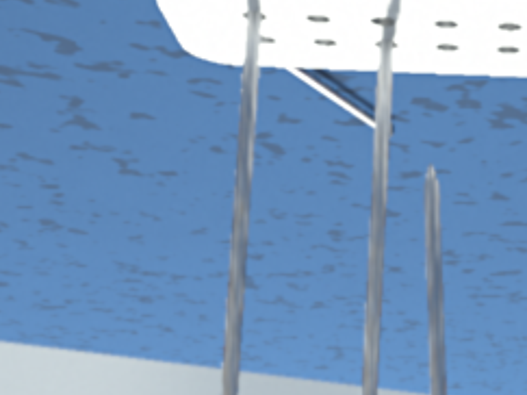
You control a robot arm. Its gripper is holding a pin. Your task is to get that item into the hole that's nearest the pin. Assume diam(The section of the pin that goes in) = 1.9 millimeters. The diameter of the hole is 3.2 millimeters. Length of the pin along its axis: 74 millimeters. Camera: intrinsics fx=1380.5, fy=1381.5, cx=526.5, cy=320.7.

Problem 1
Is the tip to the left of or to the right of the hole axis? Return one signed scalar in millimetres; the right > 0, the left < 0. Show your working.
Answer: Tip at (430, 163), hole at (447, 47)
Gap along the axis ≈ 15.4 mm
Pushed straight in, it lands at (435, 41)
Its miss has a component of 11.8 px to the left
Scale that way ≈ 8.23 px/mm
Offset = 11.8 / 8.23 = 1.4 mm
Final answer: -1.4

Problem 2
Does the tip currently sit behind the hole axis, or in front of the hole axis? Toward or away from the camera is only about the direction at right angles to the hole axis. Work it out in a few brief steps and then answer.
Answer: Tip at (430, 163), hole at (447, 47)
Gap along the axis ≈ 15.4 mm
Pushed straight in, it lands at (435, 41)
Its miss has a component of 5.8 px toward the viewer
Scale that way ≈ 3.0 px/mm
Offset = 5.8 / 3.0 = 1.9 mm
Final answer: In front
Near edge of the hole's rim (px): (447, 42)
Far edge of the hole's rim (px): (447, 52)
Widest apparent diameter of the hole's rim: 26 px
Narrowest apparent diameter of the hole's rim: 9 px
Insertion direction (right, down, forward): [0.03, -0.98, 0.17]
